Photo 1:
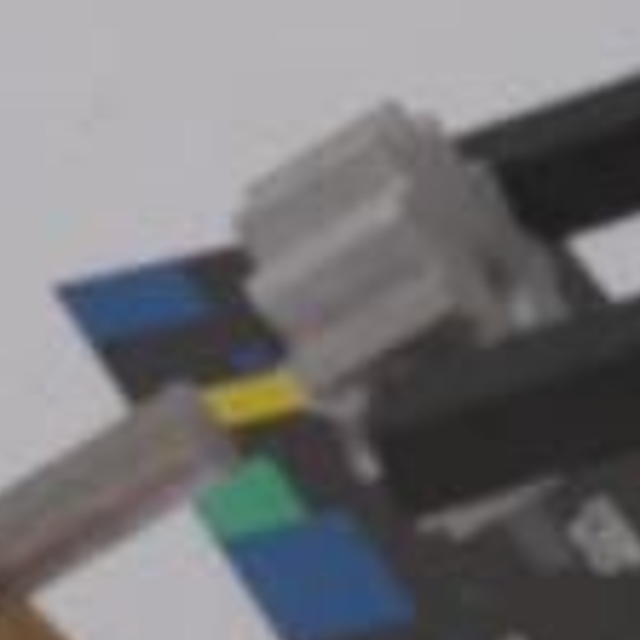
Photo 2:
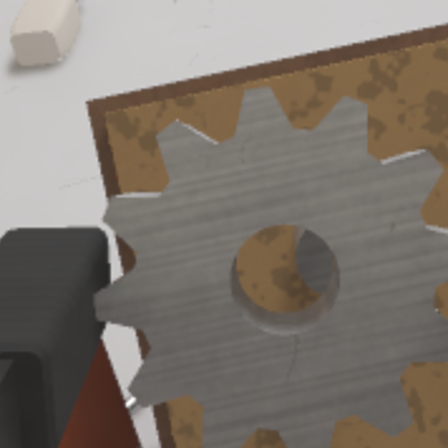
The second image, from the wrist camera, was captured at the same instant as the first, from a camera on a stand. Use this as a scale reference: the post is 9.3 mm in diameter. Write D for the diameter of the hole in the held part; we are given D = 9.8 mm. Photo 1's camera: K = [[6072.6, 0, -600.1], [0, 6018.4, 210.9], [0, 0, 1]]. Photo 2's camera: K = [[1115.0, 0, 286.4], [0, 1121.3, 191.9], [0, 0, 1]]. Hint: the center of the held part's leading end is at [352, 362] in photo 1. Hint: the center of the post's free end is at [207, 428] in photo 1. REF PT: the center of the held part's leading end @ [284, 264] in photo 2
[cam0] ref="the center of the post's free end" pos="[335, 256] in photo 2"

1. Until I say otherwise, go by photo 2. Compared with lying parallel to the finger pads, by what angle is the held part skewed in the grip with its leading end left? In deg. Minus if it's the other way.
0
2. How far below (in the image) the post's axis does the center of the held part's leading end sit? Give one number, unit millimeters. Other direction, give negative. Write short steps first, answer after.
Leading end at [284, 264], post at [335, 256]
Gap along the axis ≈ 15.6 mm
Pushed straight on, it lands at [284, 252]
Its miss has a component of 4.2 px toward the top of the picture
Scale that way ≈ 8.69 px/mm
Offset = 4.2 / 8.69 = 0.5 mm
Final answer: -0.5
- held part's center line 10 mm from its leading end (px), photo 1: [453, 301]
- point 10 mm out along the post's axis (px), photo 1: [304, 370]
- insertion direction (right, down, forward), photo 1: [-0.76, 0.51, 0.39]
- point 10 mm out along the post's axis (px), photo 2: [340, 264]
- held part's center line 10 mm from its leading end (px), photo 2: [284, 274]
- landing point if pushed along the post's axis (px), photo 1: [198, 454]
